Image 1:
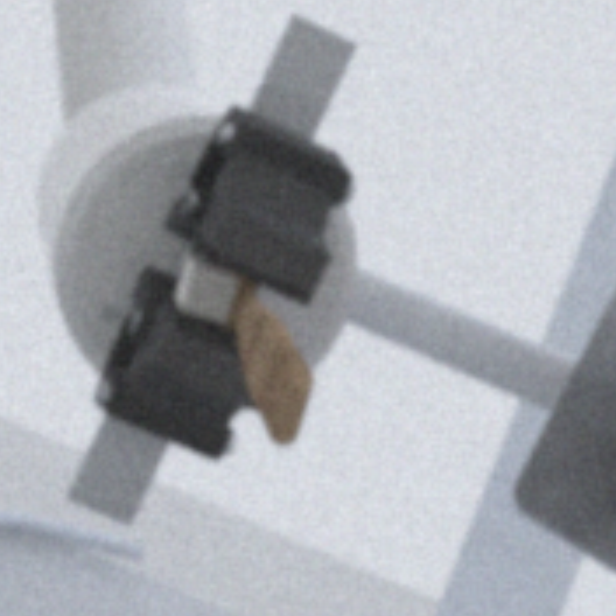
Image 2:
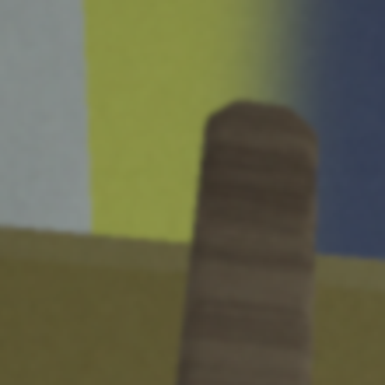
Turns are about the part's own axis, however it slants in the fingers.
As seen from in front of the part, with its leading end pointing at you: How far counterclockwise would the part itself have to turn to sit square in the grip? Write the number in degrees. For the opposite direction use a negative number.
-9

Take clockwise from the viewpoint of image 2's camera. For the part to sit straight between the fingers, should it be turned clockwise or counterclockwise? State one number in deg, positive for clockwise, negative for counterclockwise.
-9

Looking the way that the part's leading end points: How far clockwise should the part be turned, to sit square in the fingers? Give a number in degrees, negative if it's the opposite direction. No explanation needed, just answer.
-9

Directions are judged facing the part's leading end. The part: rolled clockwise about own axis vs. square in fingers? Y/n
no
